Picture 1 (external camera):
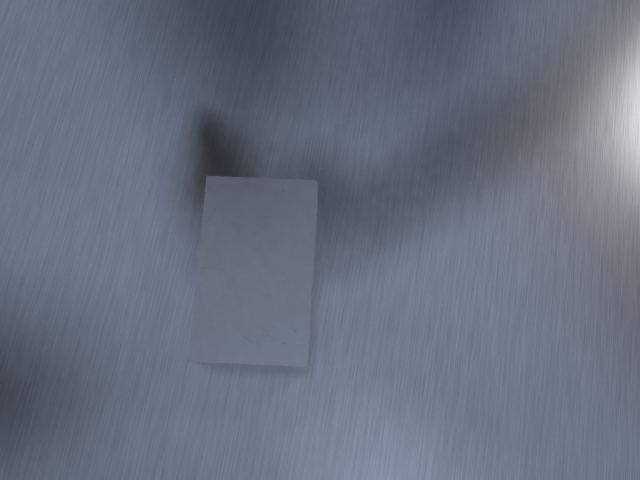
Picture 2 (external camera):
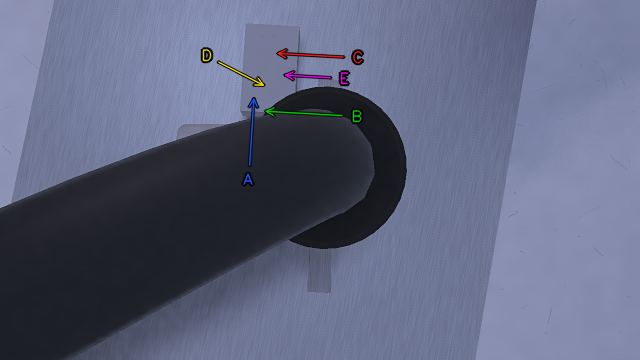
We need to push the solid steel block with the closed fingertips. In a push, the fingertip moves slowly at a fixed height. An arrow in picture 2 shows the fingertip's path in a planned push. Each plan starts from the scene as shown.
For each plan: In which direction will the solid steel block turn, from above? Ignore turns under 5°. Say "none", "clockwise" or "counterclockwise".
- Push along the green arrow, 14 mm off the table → clockwise
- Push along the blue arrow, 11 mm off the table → clockwise
